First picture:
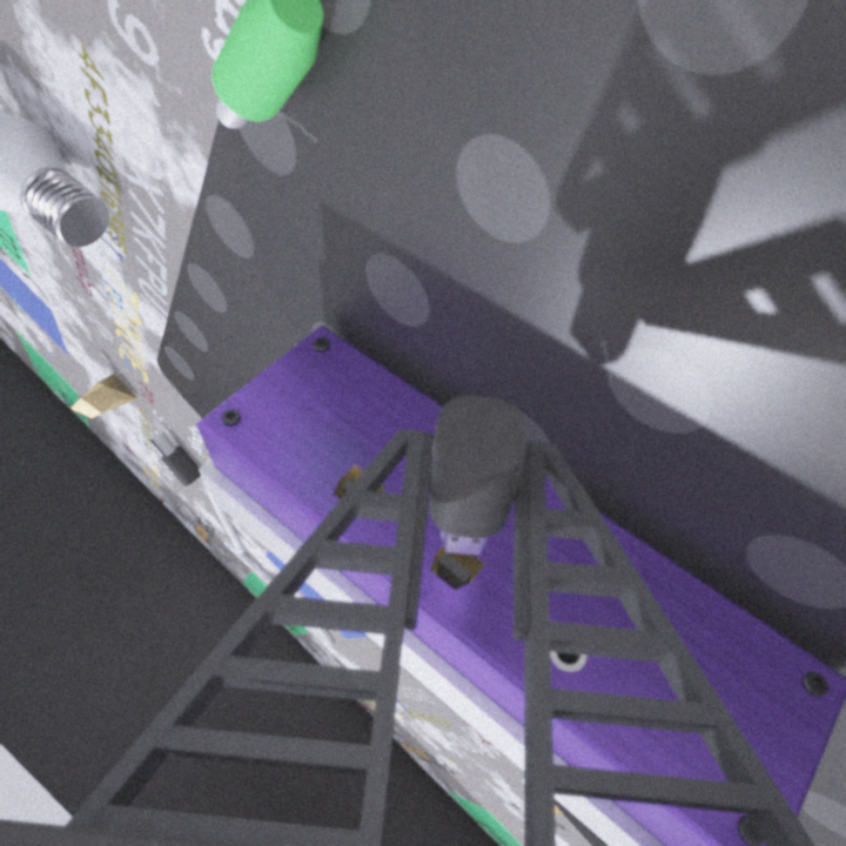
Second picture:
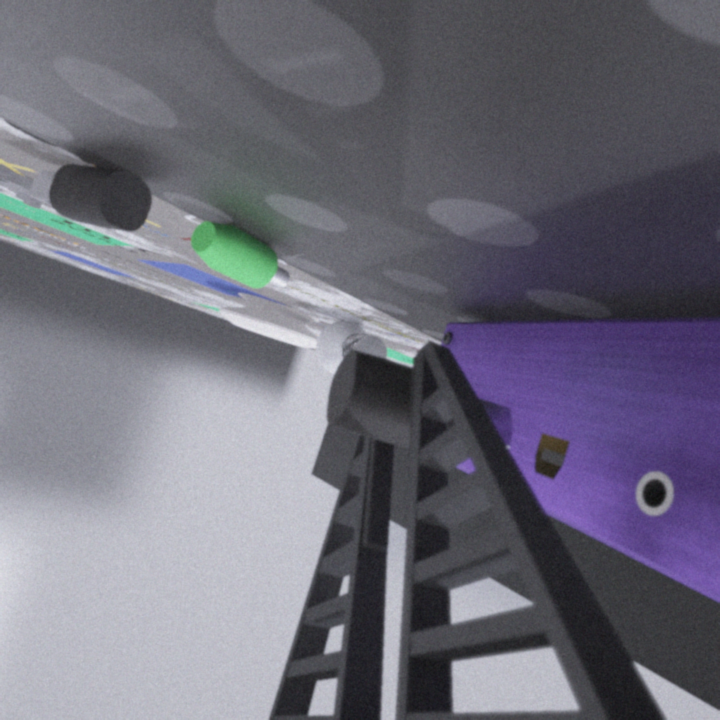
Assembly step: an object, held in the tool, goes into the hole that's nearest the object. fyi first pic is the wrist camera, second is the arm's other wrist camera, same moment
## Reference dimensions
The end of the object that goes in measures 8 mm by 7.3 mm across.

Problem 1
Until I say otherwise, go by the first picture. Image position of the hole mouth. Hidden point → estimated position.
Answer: (455, 565)
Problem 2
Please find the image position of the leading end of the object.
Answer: (463, 534)
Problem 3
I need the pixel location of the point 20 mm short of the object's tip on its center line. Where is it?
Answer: (473, 477)
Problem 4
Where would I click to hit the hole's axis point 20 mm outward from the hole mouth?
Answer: (464, 517)
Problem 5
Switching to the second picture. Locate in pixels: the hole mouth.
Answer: (549, 456)
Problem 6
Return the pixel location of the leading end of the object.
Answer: (500, 434)
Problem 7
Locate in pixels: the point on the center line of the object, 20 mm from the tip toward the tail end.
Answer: (404, 406)
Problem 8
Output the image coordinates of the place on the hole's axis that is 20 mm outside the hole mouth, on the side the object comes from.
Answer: (461, 428)
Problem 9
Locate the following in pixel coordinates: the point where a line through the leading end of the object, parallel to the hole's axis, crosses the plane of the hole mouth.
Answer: (551, 451)
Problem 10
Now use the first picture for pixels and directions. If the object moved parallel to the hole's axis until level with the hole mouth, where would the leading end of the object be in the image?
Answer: (458, 561)
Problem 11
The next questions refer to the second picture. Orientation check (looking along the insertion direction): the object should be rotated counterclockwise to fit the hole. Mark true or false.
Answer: False
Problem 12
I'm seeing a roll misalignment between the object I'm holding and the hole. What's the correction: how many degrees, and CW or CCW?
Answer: 34.3° CW
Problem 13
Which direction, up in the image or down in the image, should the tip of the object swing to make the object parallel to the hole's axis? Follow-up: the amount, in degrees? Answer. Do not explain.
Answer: 0.9 degrees down
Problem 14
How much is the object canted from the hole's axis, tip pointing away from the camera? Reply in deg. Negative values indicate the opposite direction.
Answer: -0.1
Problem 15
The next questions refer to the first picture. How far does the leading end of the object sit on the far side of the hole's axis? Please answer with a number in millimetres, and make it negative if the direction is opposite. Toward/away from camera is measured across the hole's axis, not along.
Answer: 0.9
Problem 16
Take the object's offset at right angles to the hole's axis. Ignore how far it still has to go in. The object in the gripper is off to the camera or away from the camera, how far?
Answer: Away from the camera, 0.9 mm.
